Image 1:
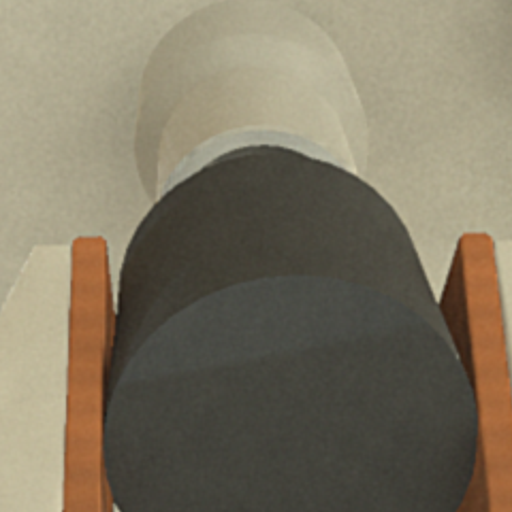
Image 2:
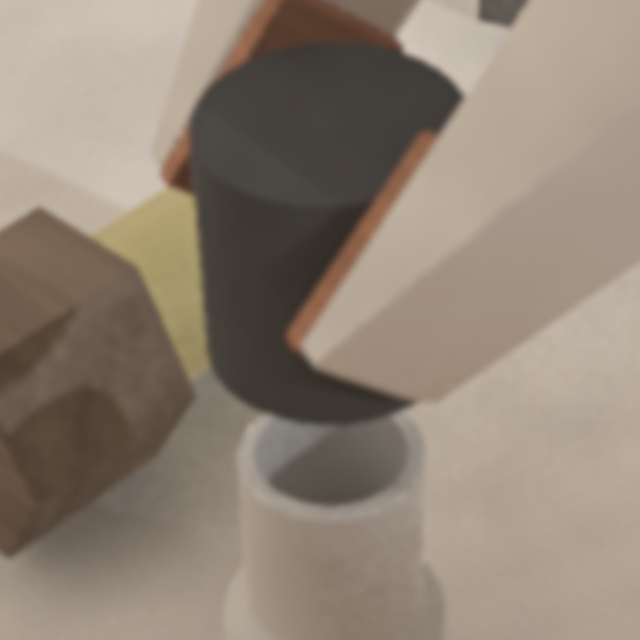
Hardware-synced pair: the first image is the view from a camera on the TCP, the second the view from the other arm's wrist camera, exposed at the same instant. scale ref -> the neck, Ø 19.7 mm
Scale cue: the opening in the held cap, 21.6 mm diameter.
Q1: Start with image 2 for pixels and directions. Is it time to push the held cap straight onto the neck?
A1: Yes. It's lined up and straight, so guide it straight on.
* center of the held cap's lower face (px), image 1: x=270, y=295
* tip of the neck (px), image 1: x=262, y=228
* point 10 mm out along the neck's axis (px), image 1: x=268, y=270
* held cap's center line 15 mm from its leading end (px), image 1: x=282, y=378
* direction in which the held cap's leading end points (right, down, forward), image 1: [-0.07, -0.37, 0.93]
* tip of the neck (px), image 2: x=331, y=451
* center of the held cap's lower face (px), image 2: x=333, y=341
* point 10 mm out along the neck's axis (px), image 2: x=330, y=377
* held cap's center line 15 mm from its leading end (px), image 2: x=330, y=215
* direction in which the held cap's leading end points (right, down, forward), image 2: [0.06, 0.64, 0.77]
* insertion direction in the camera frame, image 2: [0.06, 0.63, 0.77]
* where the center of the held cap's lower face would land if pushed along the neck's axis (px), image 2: x=335, y=450
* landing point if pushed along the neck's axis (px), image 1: x=262, y=232
